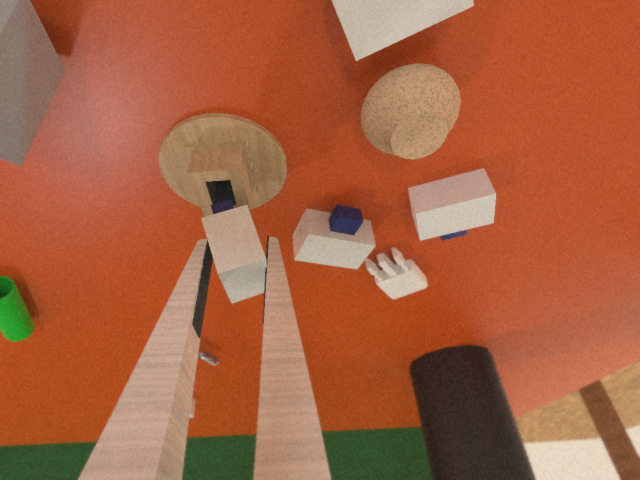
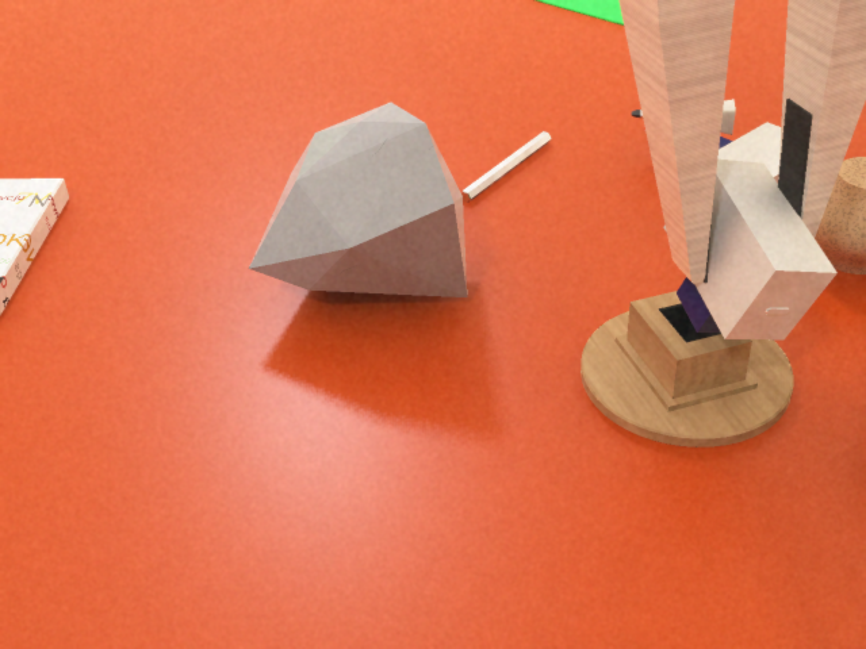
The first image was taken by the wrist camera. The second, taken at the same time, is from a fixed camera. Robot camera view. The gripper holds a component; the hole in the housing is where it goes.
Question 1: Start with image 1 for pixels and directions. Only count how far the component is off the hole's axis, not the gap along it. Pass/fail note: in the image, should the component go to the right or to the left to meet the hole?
To the left

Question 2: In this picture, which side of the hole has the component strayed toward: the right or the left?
It has strayed toward the right.

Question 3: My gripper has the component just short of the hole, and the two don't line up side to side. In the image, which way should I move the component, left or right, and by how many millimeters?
Left, 1.0 mm

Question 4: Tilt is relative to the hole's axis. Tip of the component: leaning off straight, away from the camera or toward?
Toward

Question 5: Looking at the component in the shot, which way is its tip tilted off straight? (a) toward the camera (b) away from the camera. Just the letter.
a

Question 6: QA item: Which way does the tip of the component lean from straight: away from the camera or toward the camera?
The tip leans 10° toward the camera.

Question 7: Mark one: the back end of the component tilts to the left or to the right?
right

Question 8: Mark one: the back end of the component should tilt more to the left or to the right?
left

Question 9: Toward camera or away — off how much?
3.4 mm away from the camera.

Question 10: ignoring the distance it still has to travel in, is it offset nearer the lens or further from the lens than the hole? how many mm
further from the lens, 3.4 mm
